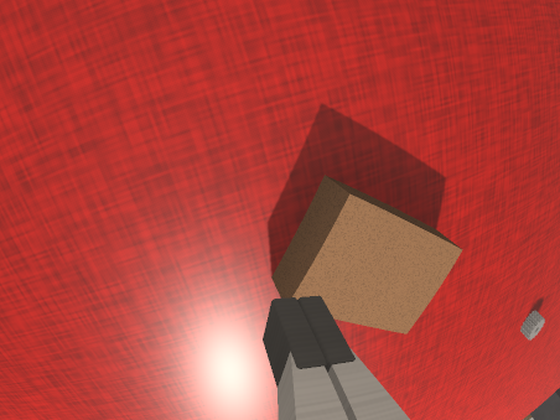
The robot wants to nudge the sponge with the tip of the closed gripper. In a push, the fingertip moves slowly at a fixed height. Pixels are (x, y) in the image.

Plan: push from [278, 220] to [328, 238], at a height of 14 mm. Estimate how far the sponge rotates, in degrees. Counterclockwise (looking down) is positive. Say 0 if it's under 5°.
0
